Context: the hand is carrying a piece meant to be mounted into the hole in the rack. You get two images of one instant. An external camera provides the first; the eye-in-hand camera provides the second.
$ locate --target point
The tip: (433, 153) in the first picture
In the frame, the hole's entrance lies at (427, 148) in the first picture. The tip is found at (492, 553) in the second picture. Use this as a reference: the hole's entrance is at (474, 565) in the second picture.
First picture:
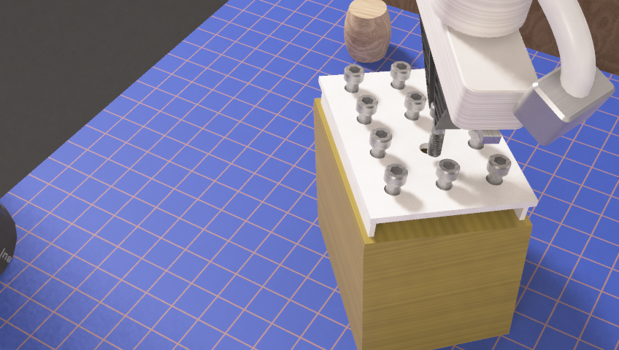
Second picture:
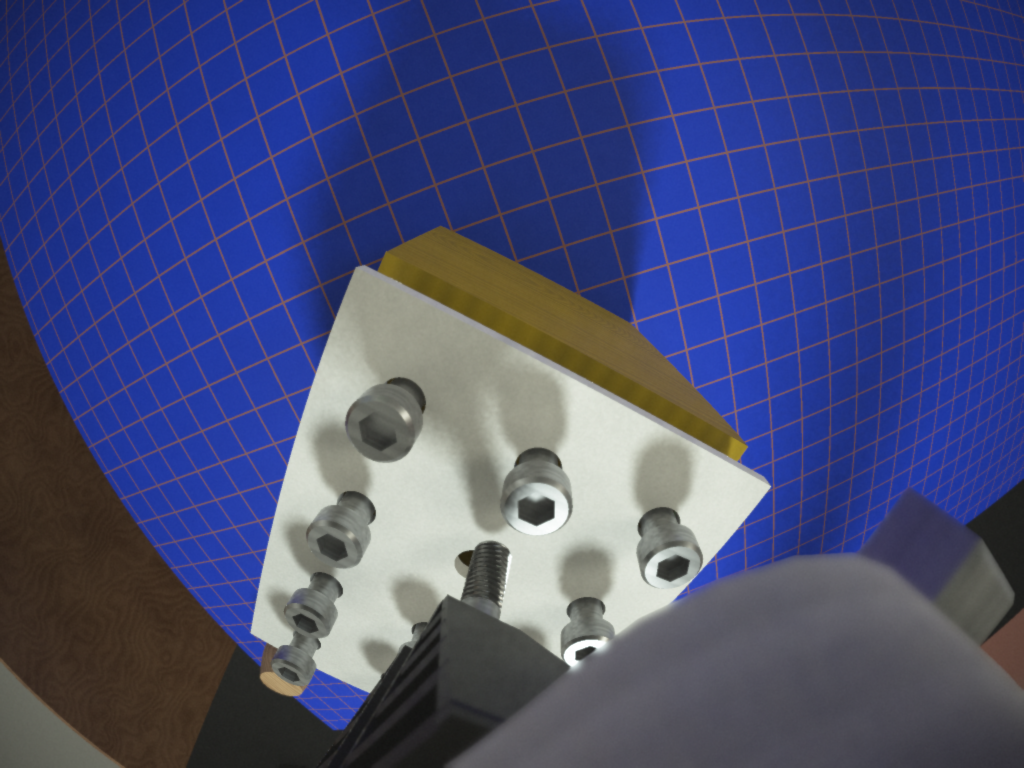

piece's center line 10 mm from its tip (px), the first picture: (436, 138)
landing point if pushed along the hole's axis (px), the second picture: (495, 538)
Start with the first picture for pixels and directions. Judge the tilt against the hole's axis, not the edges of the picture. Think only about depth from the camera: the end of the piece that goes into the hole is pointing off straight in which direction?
Toward the camera
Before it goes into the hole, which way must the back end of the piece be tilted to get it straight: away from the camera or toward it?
The back end must be tilted 5.7° toward the camera.
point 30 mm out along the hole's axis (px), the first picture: (437, 107)
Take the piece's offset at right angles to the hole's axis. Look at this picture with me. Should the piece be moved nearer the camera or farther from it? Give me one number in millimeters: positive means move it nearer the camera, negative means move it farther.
-9 mm
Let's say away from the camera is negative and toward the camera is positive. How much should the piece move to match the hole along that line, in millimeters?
-9 mm
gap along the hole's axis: 5 mm
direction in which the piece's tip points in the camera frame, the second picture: [0.12, -0.42, 0.90]
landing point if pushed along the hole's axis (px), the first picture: (432, 159)
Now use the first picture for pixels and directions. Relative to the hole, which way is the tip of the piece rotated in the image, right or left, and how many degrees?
Right, 2.4 degrees
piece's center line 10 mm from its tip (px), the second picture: (484, 588)
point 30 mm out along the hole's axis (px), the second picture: (452, 671)
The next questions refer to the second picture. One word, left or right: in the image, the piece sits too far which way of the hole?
right
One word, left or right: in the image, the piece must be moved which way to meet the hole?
left
